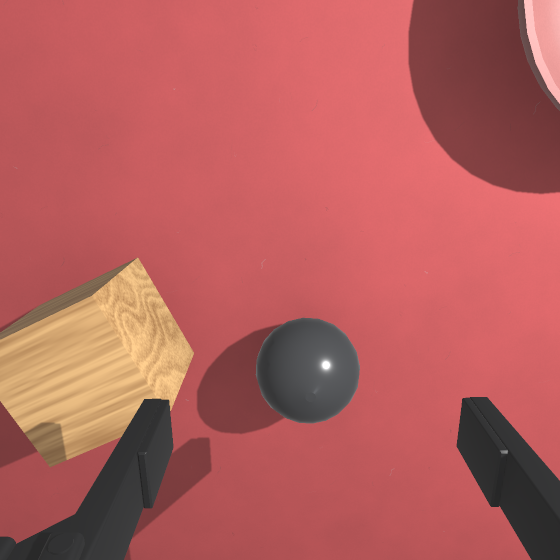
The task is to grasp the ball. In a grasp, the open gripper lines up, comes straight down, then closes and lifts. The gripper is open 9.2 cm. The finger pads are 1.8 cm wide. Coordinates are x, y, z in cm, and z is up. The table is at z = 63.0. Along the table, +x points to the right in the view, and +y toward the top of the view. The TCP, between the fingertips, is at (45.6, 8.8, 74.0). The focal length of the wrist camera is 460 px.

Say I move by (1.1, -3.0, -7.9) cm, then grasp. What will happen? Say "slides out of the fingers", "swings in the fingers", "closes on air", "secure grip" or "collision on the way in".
secure grip

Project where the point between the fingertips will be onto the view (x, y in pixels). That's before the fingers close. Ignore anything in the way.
(323, 380)

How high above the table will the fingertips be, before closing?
3.1 cm
